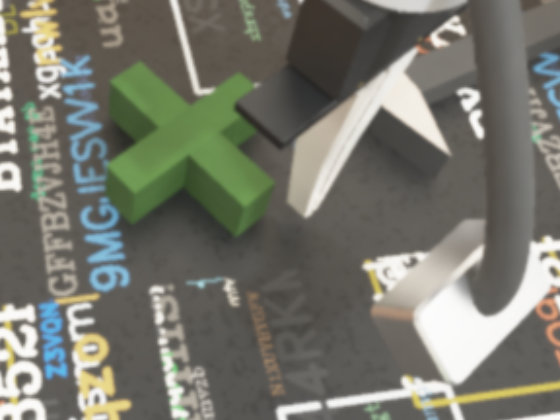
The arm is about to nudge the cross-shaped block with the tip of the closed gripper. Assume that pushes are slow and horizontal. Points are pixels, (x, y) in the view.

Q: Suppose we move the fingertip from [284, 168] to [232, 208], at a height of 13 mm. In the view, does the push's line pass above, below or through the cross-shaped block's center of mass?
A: Below it

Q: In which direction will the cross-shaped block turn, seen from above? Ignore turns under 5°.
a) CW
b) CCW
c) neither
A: a
